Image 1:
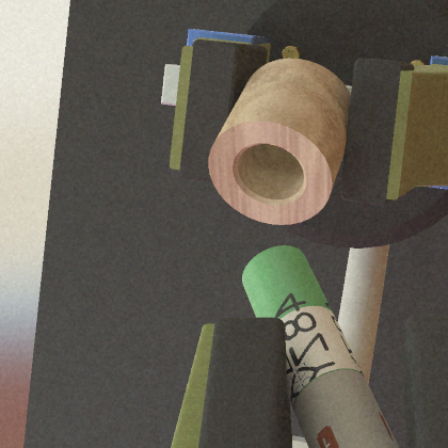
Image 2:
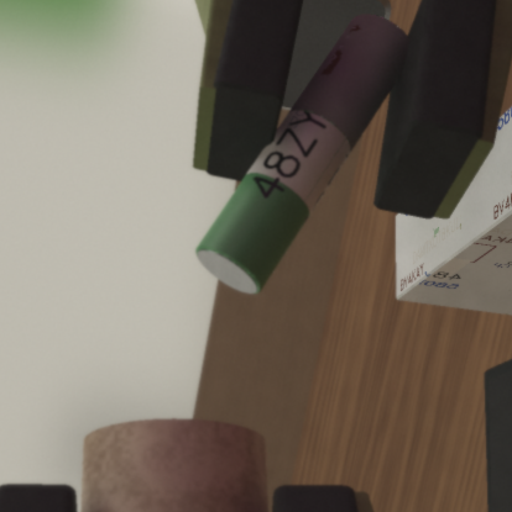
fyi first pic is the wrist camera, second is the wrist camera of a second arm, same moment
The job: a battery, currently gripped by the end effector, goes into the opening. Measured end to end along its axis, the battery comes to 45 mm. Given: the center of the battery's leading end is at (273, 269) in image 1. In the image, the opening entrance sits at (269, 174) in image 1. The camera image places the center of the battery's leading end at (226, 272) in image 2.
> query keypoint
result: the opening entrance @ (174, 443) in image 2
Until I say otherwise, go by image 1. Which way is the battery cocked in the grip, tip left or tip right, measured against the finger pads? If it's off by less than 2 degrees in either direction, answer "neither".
Left
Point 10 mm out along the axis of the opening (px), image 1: (253, 209)
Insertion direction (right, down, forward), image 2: [-0.01, 0.88, -0.47]

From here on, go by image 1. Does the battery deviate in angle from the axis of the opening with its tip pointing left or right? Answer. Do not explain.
Left

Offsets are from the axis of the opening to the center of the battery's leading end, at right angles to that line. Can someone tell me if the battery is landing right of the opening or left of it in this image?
It's landing right of it.
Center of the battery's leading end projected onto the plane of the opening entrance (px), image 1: (308, 179)
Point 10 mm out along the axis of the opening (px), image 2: (174, 366)

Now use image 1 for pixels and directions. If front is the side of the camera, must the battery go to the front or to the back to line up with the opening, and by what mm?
To the back, 2.4 mm.

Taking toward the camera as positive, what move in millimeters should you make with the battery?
-2.4 mm
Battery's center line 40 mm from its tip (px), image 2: (369, 57)
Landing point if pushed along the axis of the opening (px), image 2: (231, 444)
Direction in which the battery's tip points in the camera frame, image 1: [-0.36, -0.52, 0.77]

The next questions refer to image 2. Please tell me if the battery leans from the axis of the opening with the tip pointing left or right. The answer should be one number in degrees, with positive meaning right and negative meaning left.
-33.0

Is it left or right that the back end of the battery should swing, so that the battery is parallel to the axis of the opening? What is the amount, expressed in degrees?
Left, 33.0 degrees
